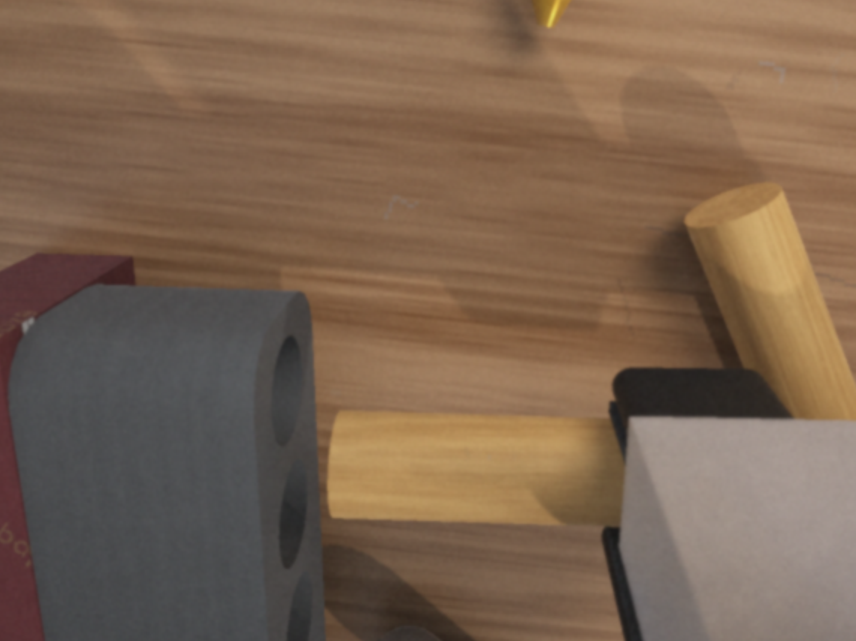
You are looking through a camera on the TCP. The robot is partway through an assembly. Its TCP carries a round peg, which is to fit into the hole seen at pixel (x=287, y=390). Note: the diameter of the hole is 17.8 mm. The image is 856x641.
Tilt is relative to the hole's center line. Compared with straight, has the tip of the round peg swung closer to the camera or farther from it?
closer
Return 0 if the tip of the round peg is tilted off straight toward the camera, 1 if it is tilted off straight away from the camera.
0
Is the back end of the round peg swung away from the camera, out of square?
Yes
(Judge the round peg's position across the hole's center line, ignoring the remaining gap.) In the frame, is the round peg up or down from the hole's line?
It's down from the line in the frame.
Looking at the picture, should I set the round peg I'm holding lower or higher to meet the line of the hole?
higher
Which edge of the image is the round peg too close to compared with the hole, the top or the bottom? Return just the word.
bottom
